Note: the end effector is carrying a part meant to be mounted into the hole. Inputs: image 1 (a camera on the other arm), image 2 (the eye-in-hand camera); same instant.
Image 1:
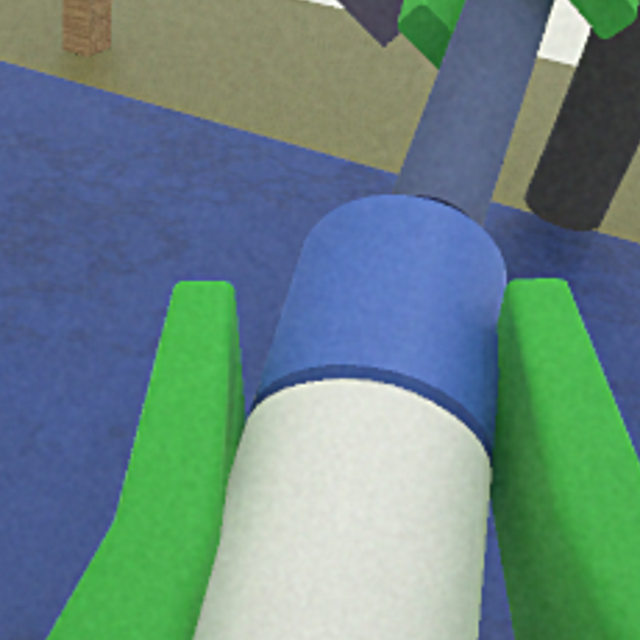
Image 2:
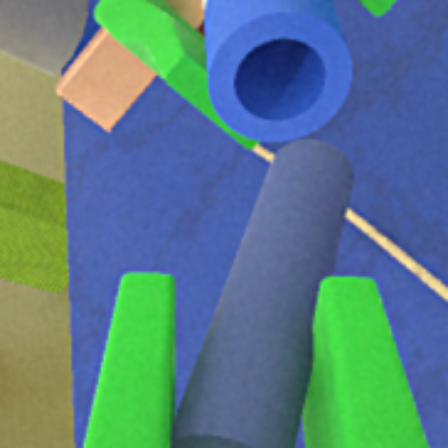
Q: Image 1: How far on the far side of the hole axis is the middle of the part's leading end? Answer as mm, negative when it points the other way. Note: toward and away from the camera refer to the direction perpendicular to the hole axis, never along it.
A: 6.6
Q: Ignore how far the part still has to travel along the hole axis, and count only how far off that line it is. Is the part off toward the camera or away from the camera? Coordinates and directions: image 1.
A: away from the camera
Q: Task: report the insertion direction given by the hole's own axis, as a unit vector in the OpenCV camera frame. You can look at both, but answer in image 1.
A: [-0.23, 0.71, -0.66]
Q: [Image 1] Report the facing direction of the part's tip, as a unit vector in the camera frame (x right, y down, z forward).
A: [-0.35, 0.83, -0.43]
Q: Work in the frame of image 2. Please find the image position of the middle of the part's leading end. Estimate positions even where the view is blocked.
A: [310, 176]
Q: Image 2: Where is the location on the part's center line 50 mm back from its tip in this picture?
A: [235, 427]
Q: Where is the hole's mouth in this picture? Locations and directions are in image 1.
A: [400, 277]
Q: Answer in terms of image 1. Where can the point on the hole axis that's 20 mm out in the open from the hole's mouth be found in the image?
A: [422, 170]
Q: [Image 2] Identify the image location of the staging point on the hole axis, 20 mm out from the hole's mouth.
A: [293, 153]
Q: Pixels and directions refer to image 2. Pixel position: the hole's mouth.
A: [279, 81]
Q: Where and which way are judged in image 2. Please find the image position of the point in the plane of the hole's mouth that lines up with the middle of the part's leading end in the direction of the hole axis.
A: [298, 114]
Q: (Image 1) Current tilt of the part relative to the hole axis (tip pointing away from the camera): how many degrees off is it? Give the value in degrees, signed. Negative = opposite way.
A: 15
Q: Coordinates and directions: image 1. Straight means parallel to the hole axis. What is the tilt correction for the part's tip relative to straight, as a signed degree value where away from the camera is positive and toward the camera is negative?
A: -15°
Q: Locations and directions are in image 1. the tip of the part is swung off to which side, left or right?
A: left
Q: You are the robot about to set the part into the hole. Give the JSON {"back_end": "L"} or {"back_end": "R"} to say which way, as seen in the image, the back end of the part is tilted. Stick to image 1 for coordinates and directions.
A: {"back_end": "R"}
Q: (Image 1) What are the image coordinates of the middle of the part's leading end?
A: [430, 227]
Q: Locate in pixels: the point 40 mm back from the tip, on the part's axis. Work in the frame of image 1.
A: [504, 16]
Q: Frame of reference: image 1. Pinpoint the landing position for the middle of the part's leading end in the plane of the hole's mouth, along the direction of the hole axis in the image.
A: [413, 322]
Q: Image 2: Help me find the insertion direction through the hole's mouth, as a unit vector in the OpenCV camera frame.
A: [0.00, -0.71, 0.70]
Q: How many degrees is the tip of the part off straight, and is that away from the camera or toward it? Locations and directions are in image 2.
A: 8°, away from the camera
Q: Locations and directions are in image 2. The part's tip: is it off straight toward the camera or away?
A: Away, by 8°.
